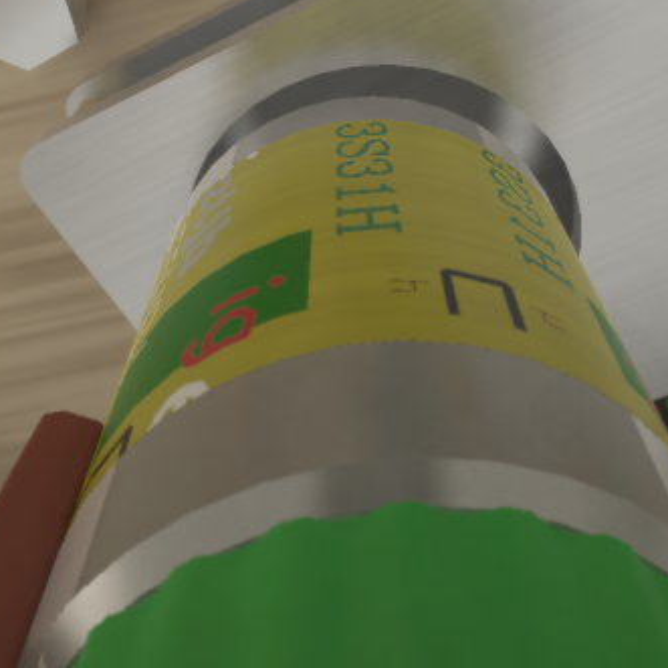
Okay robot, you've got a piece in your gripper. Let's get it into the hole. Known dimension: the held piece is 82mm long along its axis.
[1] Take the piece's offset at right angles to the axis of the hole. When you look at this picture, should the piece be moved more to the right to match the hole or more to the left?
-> right
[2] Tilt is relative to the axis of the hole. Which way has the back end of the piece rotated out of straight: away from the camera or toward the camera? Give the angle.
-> Toward the camera, 6.5°
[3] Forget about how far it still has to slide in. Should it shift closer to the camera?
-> Yes
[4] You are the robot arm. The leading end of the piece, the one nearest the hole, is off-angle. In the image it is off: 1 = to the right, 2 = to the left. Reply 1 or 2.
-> 2
